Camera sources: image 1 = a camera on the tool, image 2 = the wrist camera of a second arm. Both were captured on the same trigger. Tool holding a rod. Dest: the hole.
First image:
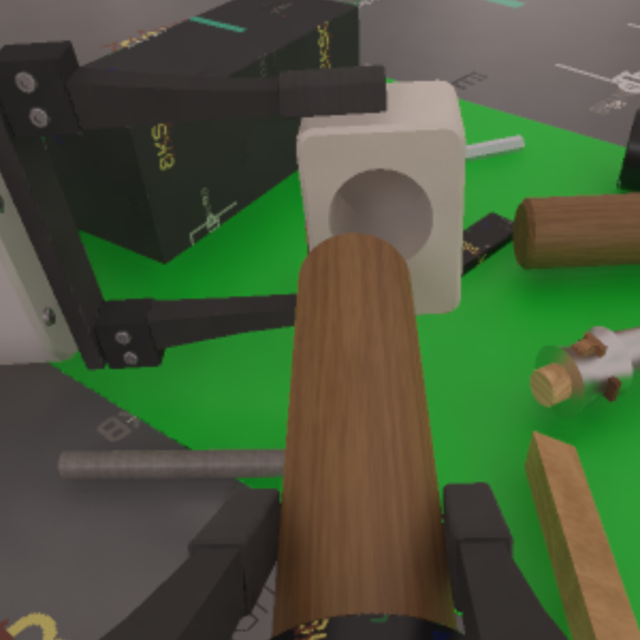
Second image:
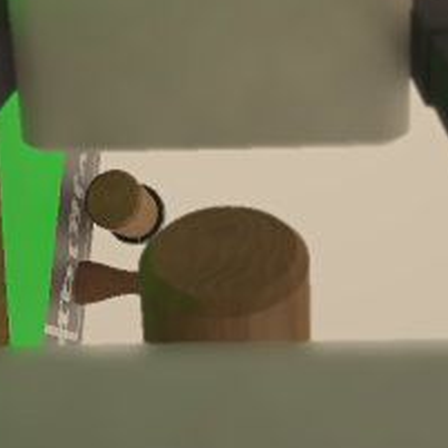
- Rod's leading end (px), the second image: (223, 247)
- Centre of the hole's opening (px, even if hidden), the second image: (243, 97)
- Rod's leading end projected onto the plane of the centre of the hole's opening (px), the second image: (218, 114)
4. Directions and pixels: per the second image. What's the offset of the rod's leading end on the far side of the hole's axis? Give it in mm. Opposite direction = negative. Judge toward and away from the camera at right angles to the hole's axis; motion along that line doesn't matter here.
-6
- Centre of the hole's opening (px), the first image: (380, 220)
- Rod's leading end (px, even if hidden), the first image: (354, 280)
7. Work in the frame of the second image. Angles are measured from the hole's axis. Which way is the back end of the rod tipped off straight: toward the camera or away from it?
The back end is tipped away from the camera.
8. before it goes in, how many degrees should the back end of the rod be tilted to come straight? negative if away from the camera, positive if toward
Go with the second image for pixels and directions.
+3°
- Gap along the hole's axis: 23 mm
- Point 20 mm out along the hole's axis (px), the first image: (380, 259)
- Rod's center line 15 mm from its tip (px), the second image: (227, 326)
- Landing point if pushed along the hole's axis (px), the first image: (356, 234)
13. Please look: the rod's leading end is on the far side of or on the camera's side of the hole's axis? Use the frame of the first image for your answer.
Far side
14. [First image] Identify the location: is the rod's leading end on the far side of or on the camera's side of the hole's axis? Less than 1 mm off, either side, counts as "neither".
Far side
